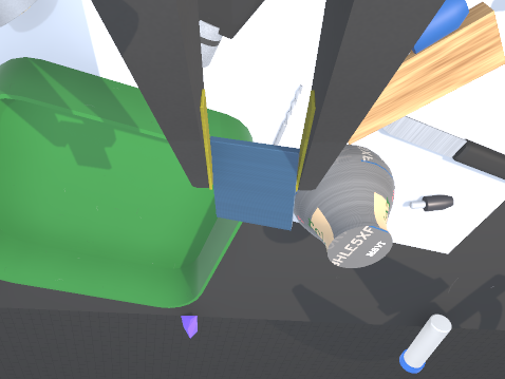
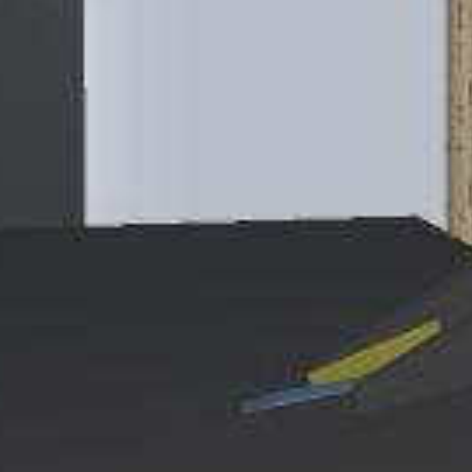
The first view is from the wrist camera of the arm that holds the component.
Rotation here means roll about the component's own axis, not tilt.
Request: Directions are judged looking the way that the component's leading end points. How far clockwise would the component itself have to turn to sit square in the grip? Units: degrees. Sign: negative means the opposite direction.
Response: -13

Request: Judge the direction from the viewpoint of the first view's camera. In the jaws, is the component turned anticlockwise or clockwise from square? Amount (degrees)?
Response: clockwise, 13 degrees
